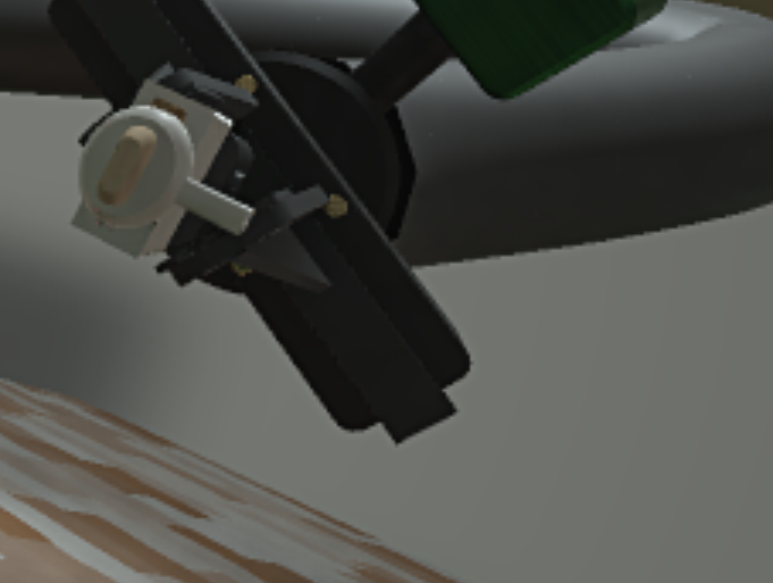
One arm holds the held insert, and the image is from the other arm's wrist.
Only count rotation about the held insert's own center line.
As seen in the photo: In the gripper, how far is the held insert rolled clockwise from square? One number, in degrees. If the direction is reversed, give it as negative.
-29
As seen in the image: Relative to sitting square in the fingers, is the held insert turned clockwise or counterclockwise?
counterclockwise
